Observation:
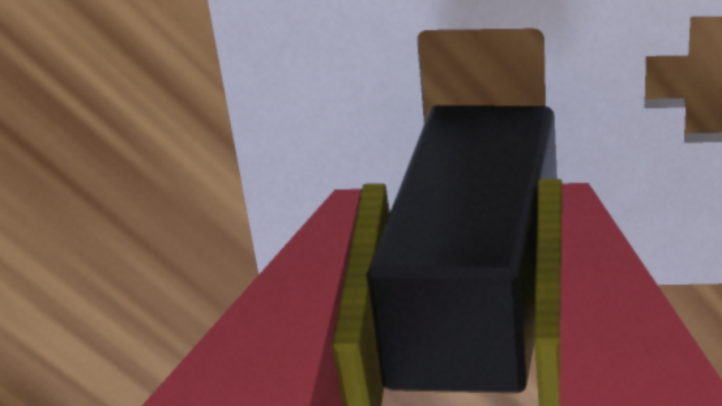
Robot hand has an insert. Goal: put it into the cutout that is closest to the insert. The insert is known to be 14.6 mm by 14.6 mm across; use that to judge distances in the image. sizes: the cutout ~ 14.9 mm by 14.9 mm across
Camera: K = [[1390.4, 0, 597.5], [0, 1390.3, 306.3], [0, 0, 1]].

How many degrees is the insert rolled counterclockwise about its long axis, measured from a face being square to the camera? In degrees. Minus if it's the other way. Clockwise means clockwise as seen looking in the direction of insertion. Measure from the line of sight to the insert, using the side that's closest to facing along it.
17

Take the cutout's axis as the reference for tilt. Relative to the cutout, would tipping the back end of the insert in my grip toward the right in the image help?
Yes

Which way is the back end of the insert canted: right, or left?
It's canted left.

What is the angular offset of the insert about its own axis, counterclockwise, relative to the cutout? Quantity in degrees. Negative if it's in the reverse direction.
2

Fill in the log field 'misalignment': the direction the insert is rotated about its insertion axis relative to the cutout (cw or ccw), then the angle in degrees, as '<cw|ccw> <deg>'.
ccw 2

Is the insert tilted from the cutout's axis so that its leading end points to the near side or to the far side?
far side

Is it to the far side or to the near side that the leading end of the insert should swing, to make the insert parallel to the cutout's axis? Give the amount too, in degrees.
near side, 5°

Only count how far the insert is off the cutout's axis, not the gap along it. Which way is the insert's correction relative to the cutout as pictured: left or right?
Left

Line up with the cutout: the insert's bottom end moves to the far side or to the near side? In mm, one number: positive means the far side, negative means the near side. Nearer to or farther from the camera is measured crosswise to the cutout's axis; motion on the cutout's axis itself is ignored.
-5.8

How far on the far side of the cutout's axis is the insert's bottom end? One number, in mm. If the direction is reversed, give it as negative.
5.8

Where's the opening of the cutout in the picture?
[483, 85]

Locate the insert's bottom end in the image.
[495, 159]

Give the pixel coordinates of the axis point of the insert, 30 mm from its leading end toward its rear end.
[458, 296]

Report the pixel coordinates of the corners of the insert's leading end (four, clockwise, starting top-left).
[436, 108], [548, 109], [552, 208], [445, 207]

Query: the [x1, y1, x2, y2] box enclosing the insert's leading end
[436, 108, 552, 208]

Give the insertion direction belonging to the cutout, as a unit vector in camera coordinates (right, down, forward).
[-0.04, -0.63, 0.78]

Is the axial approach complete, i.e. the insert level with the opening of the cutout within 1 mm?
no

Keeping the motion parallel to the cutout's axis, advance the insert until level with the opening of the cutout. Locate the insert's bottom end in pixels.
[496, 127]

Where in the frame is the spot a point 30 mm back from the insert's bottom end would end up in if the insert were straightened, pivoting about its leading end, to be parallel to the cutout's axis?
[491, 320]

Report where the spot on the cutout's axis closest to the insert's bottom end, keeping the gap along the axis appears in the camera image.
[481, 116]
